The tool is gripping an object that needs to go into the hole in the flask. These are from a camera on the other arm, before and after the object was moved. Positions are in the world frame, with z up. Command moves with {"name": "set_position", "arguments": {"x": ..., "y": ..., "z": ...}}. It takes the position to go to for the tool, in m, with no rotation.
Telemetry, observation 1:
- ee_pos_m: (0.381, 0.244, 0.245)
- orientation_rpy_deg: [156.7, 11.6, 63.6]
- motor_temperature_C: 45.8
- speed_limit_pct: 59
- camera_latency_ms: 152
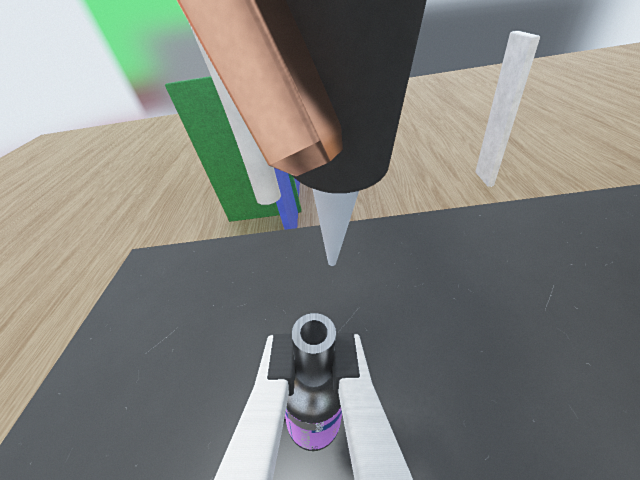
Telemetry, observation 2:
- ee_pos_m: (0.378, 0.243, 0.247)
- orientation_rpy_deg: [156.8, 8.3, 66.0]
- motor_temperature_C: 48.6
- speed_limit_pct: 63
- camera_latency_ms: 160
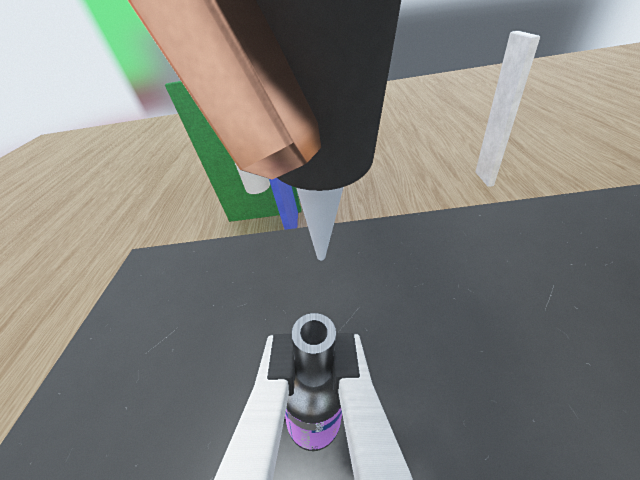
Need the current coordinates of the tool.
(0.378, 0.243, 0.247)
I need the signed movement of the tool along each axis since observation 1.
(-0.003, -0.001, 0.002)
